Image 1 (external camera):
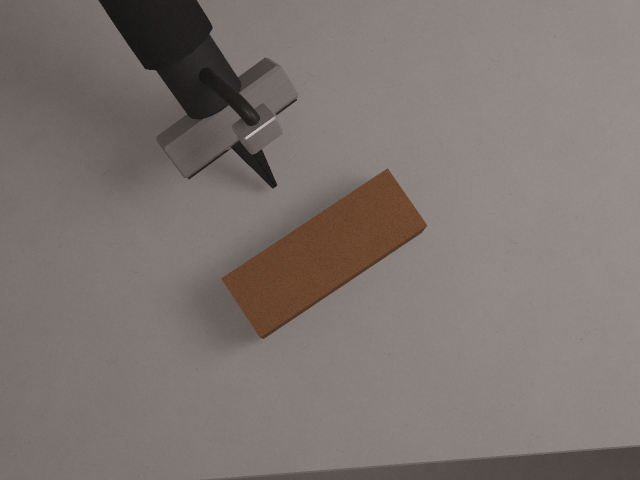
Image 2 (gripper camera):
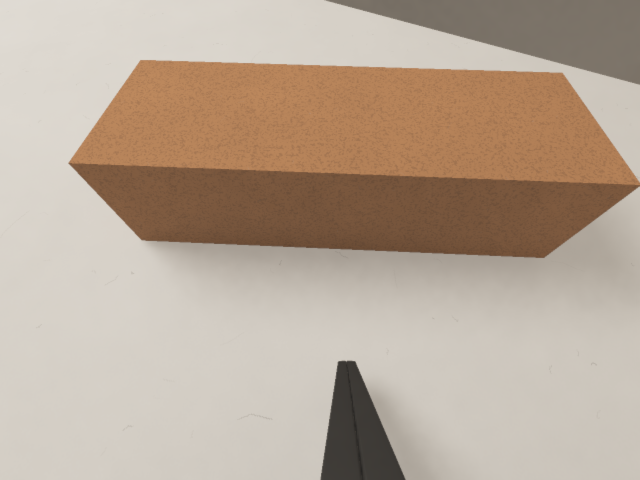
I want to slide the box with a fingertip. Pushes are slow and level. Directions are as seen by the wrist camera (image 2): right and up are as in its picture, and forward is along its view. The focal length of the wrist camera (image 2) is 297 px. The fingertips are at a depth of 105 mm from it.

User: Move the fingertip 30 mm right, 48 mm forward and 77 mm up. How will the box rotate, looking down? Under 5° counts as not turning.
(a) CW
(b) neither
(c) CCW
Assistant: c

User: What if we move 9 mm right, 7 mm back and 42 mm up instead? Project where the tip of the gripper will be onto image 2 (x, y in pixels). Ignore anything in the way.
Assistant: (375, 249)
